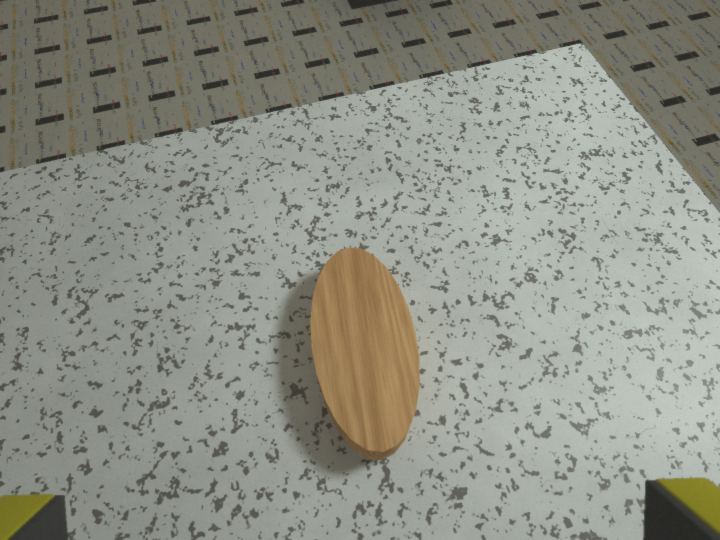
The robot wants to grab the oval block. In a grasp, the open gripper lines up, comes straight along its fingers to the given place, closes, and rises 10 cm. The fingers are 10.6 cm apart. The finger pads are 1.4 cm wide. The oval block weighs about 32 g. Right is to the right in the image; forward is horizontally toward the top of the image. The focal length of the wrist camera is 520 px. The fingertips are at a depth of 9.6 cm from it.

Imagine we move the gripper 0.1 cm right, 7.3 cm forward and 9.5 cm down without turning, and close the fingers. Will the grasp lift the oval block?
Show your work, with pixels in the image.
Open fingertips: (233, 346) and (489, 340)
Their height above the table: 1.8 cm
Way in: clear.
The fingers overlap it by 0.5 cm from their tips.
Width at the pads: 4.3 cm
Once gripped, the pads press on it about 10° from head-on.
Weight: about 32 g
Center of mass: (363, 346)
The pads can hold that.
Answer: Yes.
